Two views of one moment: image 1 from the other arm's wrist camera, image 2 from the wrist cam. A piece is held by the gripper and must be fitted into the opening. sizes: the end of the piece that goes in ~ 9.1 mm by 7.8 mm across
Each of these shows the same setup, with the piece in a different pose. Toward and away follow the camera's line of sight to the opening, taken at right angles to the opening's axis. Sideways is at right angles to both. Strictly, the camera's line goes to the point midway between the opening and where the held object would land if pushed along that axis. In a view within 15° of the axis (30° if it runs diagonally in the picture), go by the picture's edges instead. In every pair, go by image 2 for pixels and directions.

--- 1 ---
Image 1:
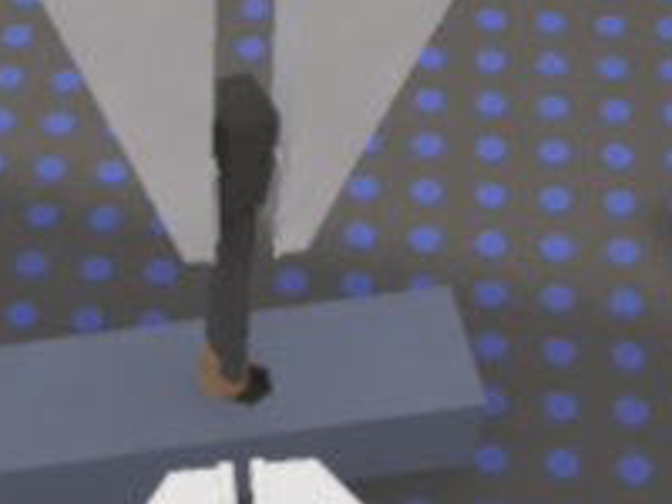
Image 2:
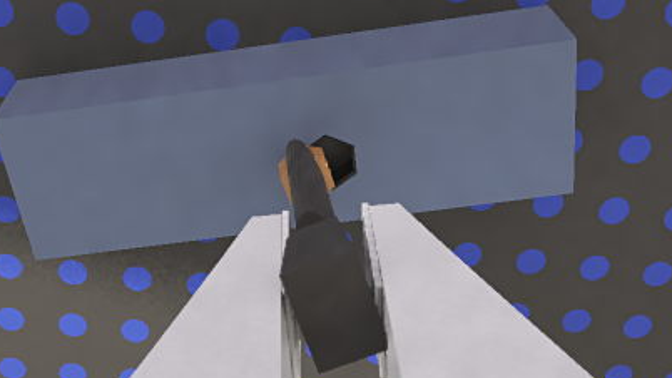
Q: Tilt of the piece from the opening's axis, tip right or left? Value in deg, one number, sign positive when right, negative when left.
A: -2.9
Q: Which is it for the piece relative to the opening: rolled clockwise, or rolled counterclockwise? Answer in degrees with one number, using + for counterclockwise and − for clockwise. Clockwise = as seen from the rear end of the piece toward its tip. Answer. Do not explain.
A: 12.3
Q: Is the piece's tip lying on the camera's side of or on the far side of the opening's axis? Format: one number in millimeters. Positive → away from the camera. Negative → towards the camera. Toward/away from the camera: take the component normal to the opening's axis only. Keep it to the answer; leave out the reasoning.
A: 0
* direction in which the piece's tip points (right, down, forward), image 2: [-0.03, -0.37, 0.93]

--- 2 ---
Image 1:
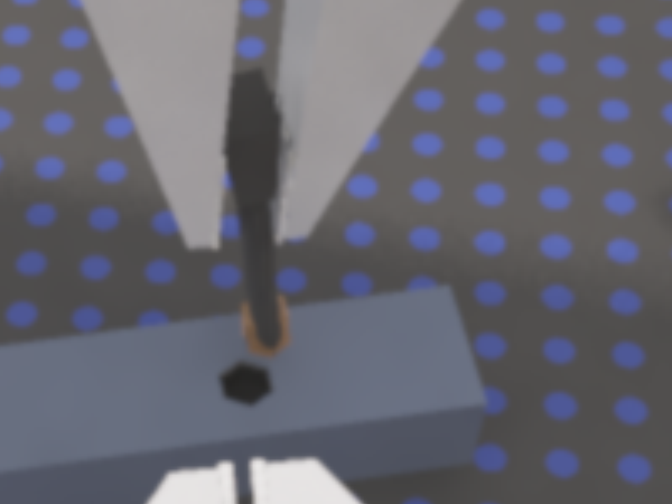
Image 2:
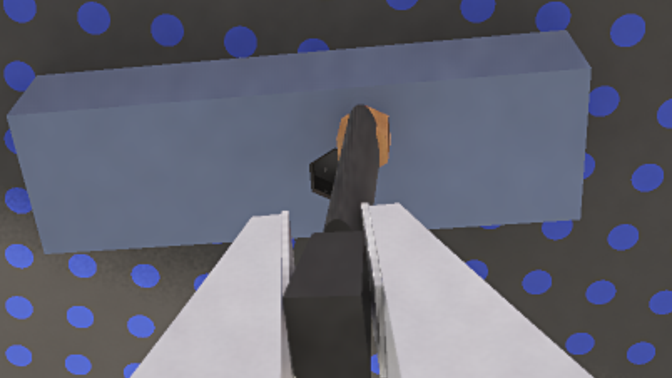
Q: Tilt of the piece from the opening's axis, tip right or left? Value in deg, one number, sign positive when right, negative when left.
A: 5.7
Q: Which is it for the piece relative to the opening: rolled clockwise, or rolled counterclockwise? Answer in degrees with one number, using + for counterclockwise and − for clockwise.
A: 1.8
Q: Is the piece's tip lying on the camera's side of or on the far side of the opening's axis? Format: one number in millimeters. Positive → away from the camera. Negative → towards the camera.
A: -9
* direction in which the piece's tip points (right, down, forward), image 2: [0.16, -0.54, 0.83]

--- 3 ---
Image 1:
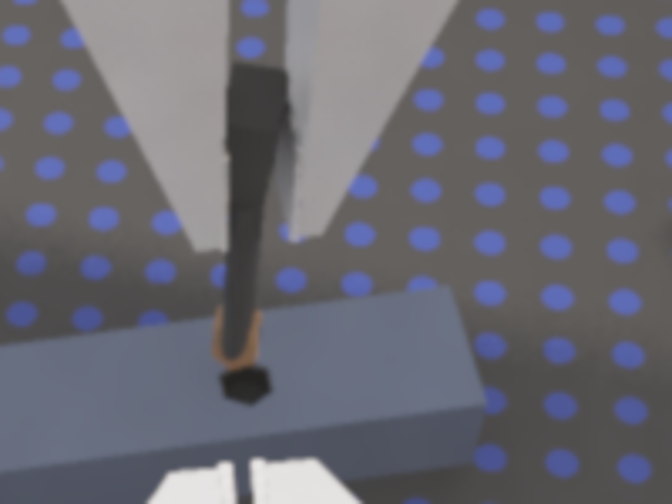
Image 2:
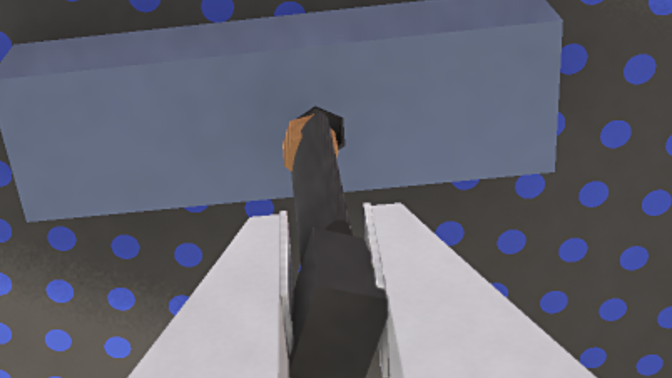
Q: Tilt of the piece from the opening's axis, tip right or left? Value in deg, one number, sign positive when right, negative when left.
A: -1.9
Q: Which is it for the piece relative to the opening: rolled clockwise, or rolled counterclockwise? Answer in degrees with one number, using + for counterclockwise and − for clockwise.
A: -20.4
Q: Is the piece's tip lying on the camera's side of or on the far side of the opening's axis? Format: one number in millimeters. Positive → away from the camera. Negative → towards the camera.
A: -2
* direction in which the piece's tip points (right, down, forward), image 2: [-0.03, -0.51, 0.86]

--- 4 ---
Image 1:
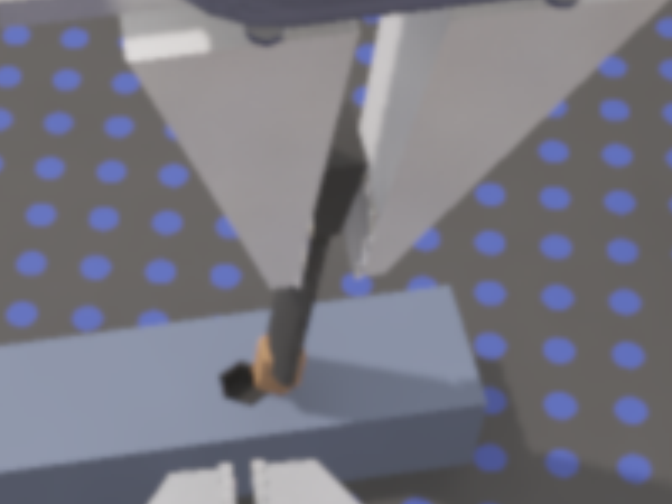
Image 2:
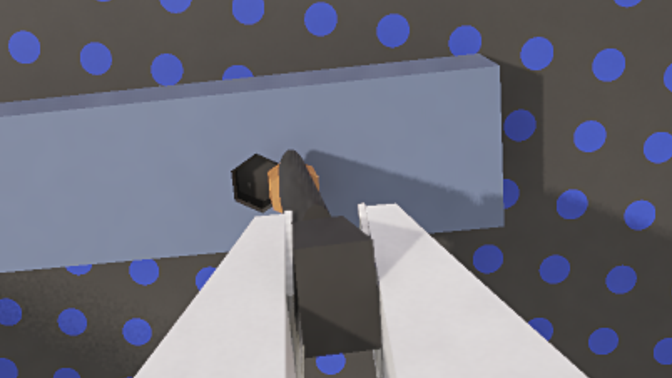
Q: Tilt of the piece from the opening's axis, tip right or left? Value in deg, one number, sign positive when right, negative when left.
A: -5.7
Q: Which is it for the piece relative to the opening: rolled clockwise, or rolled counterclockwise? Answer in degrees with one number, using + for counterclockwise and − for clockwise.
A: 0.0
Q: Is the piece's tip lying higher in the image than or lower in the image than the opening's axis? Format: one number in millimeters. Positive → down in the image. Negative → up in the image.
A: -1
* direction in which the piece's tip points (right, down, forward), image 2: [-0.07, -0.31, 0.95]

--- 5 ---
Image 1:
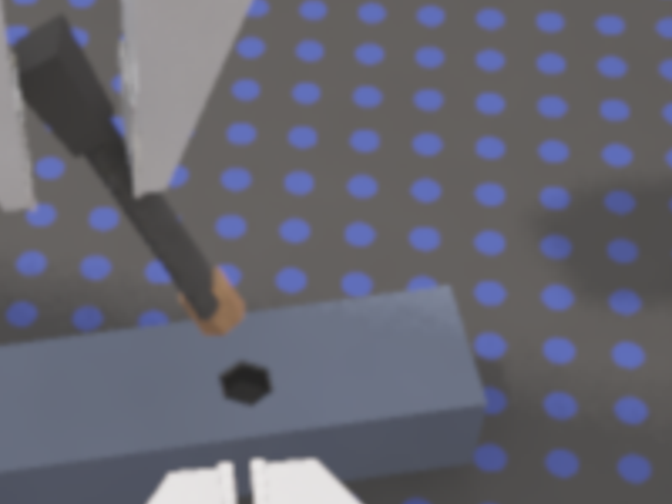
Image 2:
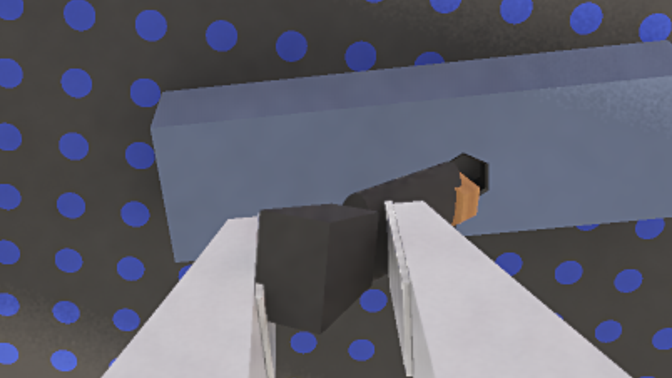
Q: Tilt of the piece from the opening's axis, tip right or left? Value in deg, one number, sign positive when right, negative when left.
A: 19.8
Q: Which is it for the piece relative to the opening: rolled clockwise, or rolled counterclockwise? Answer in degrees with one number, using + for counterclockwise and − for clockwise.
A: -6.1
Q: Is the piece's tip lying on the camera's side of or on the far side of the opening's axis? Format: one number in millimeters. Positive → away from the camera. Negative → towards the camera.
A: -5
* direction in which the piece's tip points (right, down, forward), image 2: [0.49, -0.21, 0.85]
